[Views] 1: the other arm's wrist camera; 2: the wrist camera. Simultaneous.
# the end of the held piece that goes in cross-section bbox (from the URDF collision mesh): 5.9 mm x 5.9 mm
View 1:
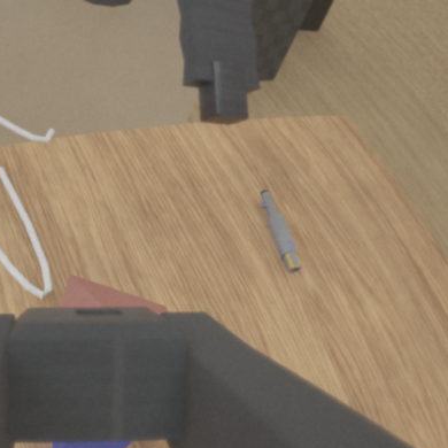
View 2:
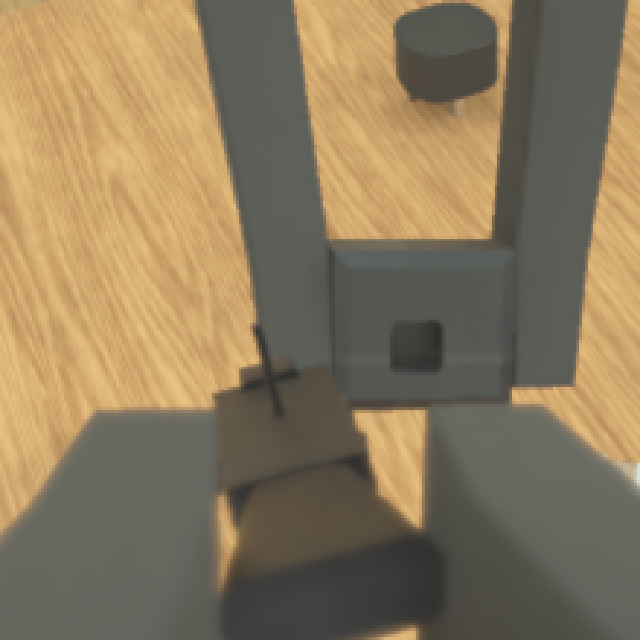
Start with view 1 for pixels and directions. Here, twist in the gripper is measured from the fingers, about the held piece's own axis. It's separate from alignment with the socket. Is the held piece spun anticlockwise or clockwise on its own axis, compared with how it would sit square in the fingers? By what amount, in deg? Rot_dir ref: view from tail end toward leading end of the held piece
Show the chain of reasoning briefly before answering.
Across its leading end, its midline runs from (208, 118) to (240, 122)
Square in the fingers, that would run from (206, 119) to (242, 121)
So it's rolled about 14° anticlockwise
Answer: 14° anticlockwise

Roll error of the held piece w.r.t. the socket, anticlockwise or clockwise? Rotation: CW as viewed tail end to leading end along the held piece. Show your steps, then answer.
Across its leading end, its midline runs from (208, 118) to (240, 122)
Matched to the socket, that would run from (206, 119) to (242, 121)
So it's rolled about 14° anticlockwise
Answer: anticlockwise

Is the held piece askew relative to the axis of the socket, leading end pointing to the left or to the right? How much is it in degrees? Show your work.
Leading end at (224, 120)
10 mm back along its center line: (220, 59)
If it were straight, that would be at (220, 59)
The difference has a component of 0.9 px to the left
At about 6.33 px/mm, that's 0.9 / 6.33 = 0.1 mm
Its tail end leans asin(0.1 / 10) = 1° that way, so its leading end points to the right
Answer: 1° right

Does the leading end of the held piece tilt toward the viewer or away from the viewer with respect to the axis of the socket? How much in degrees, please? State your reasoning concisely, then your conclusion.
If it were straight, the held piece would be seen about 103° from end-on
It's seen about 102° from end-on
Its tail end leans 103 - 102 = 1° toward the viewer, so its leading end points away from the viewer
Answer: 1° away
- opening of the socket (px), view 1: (99, 312)
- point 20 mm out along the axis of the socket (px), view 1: (98, 177)
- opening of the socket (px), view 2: (417, 347)
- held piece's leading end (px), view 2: (271, 388)
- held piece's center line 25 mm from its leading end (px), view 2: (288, 444)
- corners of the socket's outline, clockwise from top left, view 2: (390, 321), (444, 320), (443, 373), (390, 374)
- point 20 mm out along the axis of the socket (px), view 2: (443, 378)
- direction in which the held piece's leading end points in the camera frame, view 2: [-0.03, -0.21, 0.98]
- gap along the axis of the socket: 29.3 mm
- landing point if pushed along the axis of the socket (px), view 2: (261, 340)
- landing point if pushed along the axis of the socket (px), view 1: (225, 311)
